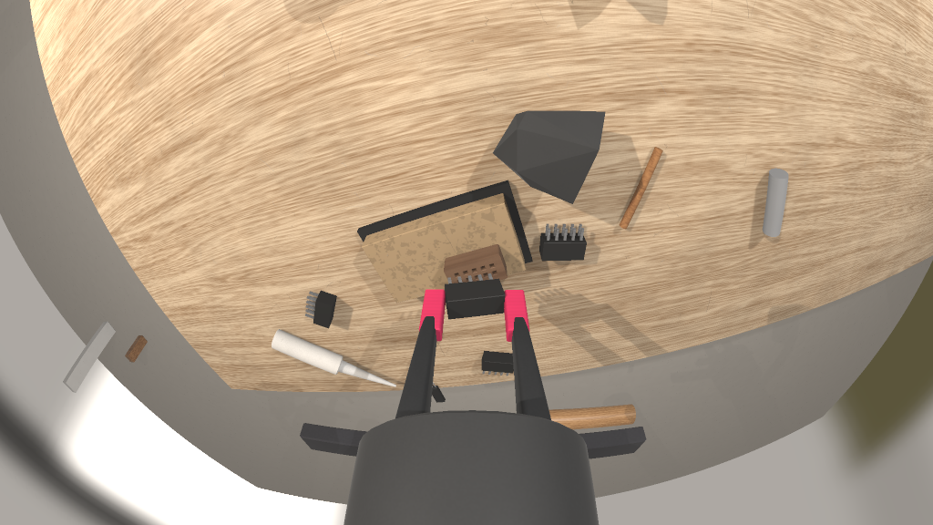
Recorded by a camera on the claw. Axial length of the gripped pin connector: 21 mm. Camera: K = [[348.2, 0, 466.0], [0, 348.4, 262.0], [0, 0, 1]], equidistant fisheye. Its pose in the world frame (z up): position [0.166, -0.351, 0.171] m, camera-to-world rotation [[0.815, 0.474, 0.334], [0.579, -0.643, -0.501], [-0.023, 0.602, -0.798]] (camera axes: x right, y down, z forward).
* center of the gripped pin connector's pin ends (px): (469, 280)
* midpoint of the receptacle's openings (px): (475, 274)
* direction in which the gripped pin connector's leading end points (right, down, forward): [-0.15, -0.55, 0.83]
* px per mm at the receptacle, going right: 1.8
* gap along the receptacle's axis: 15.8 mm
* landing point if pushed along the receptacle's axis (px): (470, 262)
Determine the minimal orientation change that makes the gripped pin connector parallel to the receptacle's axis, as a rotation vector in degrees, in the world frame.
[9, -6, 0]
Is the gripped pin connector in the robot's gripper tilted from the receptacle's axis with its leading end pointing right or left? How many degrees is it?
9.9 degrees left
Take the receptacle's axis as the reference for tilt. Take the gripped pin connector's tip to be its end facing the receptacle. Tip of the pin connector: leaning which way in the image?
Left
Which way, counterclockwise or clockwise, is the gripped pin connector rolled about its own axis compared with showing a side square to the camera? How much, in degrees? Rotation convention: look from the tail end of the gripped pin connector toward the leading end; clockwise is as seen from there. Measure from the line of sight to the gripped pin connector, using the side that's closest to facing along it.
11.4 degrees clockwise
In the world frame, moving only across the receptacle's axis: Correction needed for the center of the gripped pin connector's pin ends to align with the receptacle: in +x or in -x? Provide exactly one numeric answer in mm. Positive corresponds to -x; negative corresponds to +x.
-7.4
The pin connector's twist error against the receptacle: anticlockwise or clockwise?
The twist error is clockwise.
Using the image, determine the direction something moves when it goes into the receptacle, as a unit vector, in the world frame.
[0.00, 0.00, -1.00]
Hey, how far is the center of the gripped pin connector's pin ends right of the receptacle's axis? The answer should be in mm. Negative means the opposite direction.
-3.2
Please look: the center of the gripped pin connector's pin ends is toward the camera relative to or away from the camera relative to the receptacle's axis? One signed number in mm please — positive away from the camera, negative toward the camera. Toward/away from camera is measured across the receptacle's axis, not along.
-8.3
